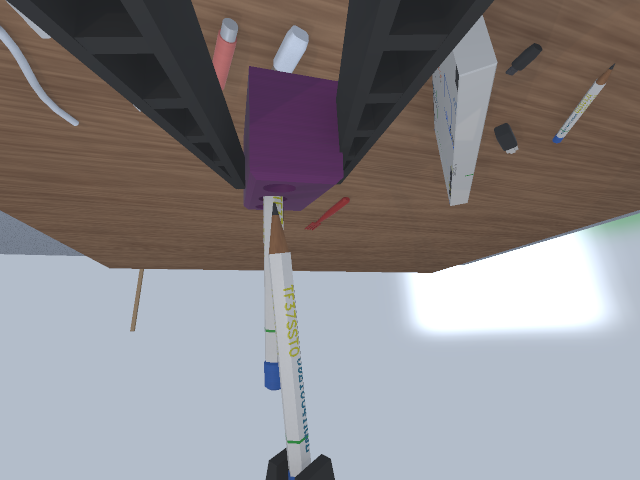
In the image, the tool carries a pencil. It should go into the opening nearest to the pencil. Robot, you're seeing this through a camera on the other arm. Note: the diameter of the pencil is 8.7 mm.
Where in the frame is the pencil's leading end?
(274, 202)

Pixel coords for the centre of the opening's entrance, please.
(279, 188)

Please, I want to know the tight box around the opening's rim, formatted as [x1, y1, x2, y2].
[262, 183, 296, 192]

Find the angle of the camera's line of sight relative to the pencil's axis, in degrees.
80.0°

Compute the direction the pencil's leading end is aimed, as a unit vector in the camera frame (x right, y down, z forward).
[-0.10, -0.99, 0.03]

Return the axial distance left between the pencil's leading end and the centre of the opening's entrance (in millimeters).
4.2 mm

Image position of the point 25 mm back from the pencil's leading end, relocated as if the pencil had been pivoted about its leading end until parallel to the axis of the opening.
(275, 271)

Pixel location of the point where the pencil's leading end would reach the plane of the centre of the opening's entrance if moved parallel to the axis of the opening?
(274, 191)

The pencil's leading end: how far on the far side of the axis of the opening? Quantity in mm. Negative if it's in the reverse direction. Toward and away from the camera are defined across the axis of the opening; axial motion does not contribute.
4.3

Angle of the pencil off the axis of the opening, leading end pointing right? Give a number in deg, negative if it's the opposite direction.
-4.6

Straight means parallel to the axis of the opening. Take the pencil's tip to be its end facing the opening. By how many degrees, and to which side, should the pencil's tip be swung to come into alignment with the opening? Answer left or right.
4.6 degrees, right
